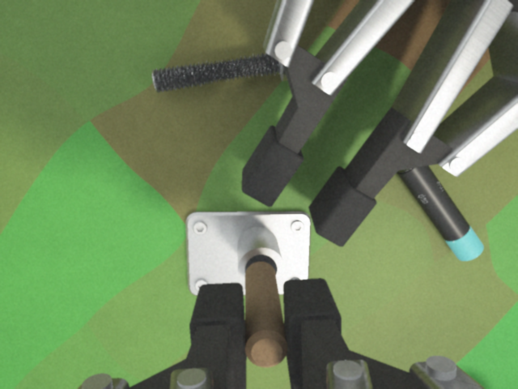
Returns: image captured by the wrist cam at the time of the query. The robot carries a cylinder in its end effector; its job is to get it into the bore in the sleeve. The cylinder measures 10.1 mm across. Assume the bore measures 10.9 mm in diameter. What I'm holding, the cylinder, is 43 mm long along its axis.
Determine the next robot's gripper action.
Move the cylinder 0.6 mm towards the camera. Then slide it straight in.

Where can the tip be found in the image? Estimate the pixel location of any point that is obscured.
(260, 274)

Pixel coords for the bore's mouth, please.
(261, 269)

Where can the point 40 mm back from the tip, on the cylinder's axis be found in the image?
(266, 345)

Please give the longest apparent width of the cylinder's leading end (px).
22 px

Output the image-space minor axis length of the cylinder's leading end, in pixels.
20 px

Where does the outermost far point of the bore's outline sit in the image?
(263, 284)

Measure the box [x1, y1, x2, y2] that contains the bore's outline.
[244, 254, 277, 284]

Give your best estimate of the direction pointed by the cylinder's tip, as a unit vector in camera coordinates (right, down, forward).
[-0.03, -0.25, 0.97]

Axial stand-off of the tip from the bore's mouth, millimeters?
1.9 mm

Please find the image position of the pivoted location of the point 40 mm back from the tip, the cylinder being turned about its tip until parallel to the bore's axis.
(269, 346)

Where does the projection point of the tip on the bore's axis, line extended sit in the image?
(261, 272)

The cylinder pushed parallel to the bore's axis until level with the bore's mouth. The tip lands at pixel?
(259, 271)

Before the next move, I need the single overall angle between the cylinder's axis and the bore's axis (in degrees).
1°
